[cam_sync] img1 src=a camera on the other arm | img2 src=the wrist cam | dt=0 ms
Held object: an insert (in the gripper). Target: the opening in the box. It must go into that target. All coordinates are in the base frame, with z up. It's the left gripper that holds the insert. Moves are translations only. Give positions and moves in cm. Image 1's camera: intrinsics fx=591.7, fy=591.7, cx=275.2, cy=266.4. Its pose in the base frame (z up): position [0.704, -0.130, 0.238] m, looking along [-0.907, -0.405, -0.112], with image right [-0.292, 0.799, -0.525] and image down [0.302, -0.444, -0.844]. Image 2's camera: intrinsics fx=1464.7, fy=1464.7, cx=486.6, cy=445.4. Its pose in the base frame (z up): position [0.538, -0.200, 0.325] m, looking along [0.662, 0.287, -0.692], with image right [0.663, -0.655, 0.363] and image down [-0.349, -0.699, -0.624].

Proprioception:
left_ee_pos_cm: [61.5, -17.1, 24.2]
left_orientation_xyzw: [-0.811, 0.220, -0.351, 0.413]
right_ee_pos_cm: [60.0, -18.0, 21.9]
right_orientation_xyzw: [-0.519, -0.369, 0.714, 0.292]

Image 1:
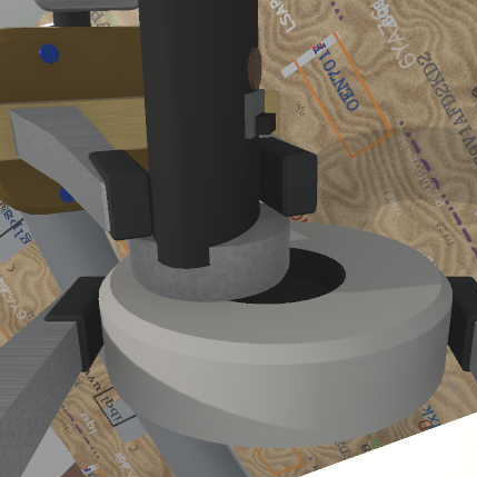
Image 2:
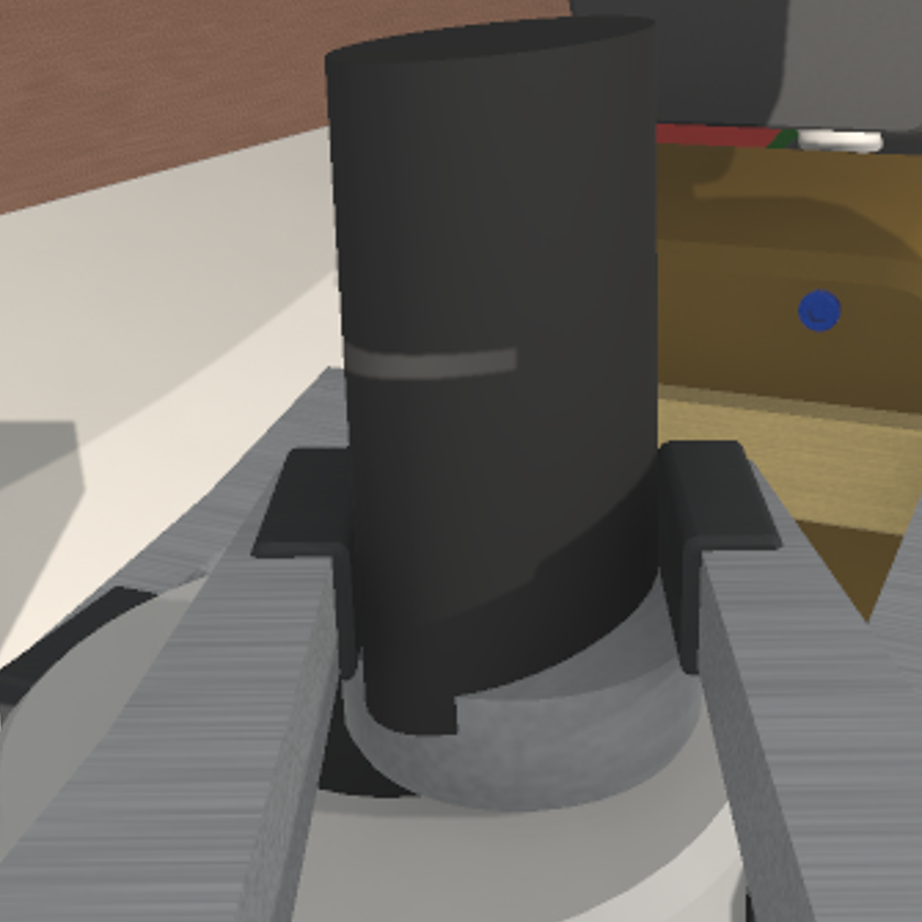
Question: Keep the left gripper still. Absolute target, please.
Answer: [61.5, -17.1, 24.2]
